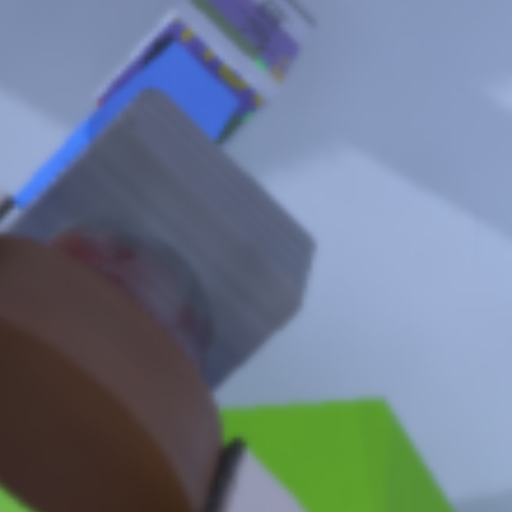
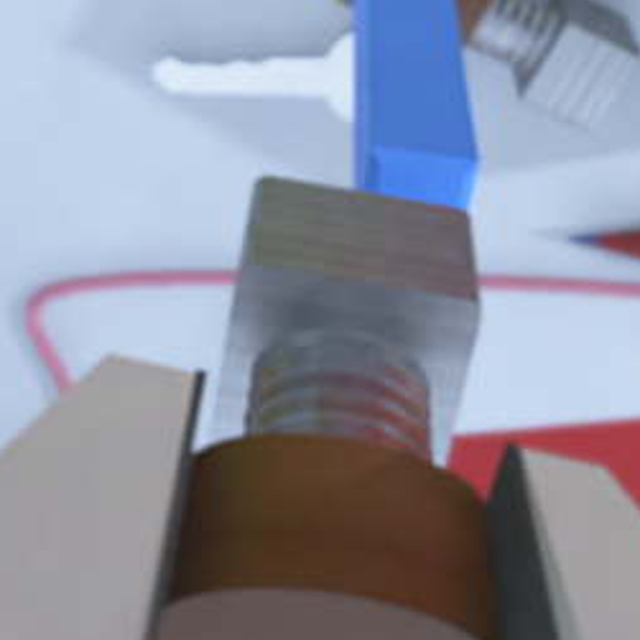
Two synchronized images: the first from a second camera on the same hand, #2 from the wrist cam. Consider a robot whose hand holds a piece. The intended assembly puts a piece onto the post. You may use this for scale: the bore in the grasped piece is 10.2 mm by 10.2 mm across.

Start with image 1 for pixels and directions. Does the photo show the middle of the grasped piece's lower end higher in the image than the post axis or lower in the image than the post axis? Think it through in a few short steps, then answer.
Leading end at [158, 242], post at [91, 202]
Gap along the axis ≈ 8.5 mm
Pushed straight on, it lands at [172, 220]
Its miss has a component of 18.9 px toward the bottom of the picture
Scale that way ≈ 11.96 px/mm
Offset = 18.9 / 11.96 = 1.6 mm
=> lower

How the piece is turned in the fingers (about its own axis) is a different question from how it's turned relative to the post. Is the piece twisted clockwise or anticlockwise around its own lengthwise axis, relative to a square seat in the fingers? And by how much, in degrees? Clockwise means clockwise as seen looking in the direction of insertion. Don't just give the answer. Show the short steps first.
Across its leading end, its midline runs from [71, 159] to [243, 321]
Square in the fingers, that would run from [77, 154] to [237, 326]
So it's rolled about 4° anticlockwise
=> 4° anticlockwise

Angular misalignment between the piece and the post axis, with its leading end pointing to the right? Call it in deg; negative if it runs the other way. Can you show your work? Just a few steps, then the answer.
Leading end at [158, 242]
30 mm back along its center line: [90, 366]
If it were straight, that would be at [95, 343]
The difference has a component of 6.6 px to the left
At about 16.06 px/mm, that's 6.6 / 16.06 = 0.4 mm
Its tail end leans asin(0.4 / 30) = 1° that way, so its leading end points to the right
=> 1

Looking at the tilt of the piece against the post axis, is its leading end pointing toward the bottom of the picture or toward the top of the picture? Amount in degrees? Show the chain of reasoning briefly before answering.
Leading end at [158, 242]
30 mm back along its center line: [90, 366]
If it were straight, that would be at [95, 343]
The difference has a component of 23.4 px toward the bottom of the picture
At about 15.25 px/mm, that's 23.4 / 15.25 = 1.5 mm
Its tail end leans asin(1.5 / 30) = 3° that way, so its leading end points toward the top of the picture
=> 3° up

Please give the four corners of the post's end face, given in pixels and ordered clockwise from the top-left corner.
[86, 140], [155, 202], [95, 264], [27, 203]

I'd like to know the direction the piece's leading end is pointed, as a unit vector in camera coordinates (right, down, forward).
[-0.07, -0.35, 0.93]

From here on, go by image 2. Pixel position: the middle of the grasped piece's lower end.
[345, 285]

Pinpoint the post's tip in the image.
[416, 207]

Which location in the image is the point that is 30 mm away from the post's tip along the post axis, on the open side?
[431, 421]

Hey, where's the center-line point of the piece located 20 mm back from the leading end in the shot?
[338, 426]

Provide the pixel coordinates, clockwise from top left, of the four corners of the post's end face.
[381, 165], [464, 176], [449, 247], [368, 237]

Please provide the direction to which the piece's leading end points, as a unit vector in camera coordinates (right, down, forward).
[0.01, -0.41, 0.91]

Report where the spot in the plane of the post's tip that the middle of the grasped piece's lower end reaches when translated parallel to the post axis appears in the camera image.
[345, 233]
